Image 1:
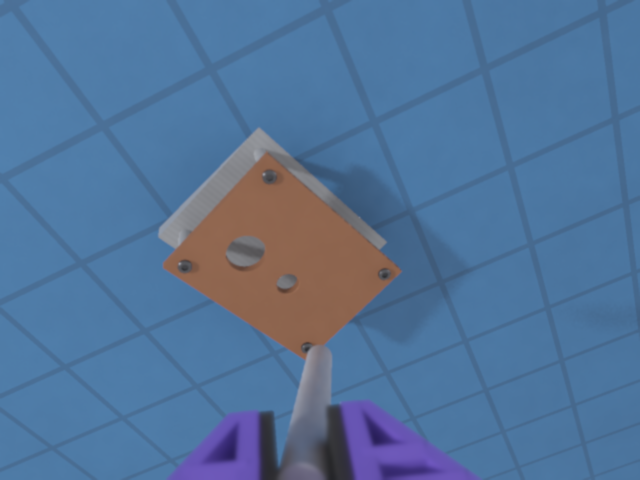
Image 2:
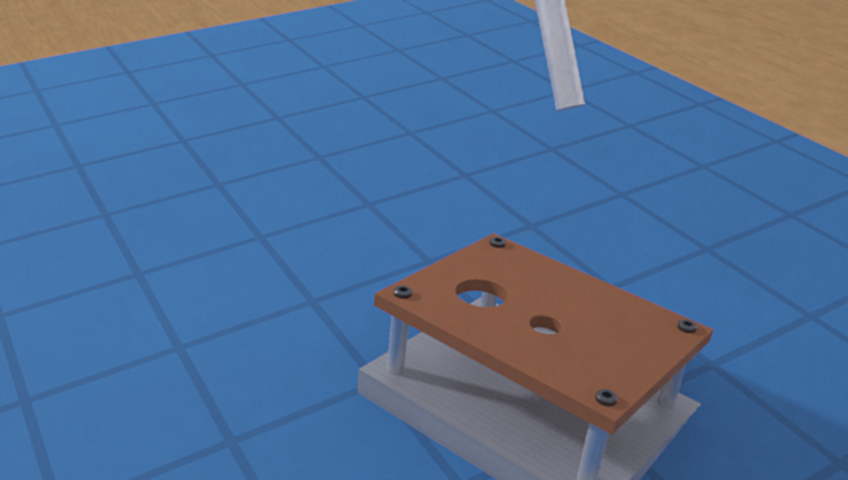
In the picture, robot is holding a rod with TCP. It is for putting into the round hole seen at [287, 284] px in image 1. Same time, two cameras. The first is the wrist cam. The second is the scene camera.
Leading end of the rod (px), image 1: (319,357)
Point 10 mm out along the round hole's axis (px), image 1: (292,298)
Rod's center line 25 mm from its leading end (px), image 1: (316,381)
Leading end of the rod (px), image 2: (570,107)
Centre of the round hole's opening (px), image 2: (546,324)
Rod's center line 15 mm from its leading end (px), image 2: (559,48)
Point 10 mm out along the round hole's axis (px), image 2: (552,292)
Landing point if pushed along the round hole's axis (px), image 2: (535,302)
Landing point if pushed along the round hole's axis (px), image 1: (285,259)

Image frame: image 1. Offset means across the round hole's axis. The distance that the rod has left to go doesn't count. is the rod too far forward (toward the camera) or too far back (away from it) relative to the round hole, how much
too far forward, 10.8 mm

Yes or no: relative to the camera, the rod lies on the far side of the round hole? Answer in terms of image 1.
No

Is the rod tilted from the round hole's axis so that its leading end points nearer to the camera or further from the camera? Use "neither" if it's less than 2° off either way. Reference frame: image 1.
Further

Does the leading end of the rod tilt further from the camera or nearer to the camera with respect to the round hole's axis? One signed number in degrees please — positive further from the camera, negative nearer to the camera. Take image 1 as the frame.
+30

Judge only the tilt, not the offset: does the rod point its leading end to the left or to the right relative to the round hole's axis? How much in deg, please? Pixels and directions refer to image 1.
6° right
